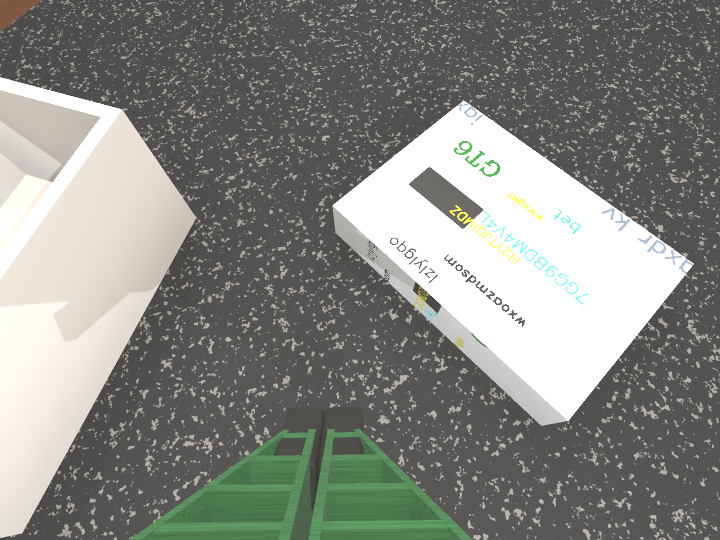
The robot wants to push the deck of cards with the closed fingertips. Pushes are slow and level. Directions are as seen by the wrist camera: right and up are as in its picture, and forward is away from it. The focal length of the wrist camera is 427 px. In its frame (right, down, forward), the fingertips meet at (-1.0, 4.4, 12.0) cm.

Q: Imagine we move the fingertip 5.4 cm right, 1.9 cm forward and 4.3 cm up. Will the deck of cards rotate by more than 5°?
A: Yes.

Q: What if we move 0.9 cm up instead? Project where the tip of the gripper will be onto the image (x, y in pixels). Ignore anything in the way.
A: (325, 396)
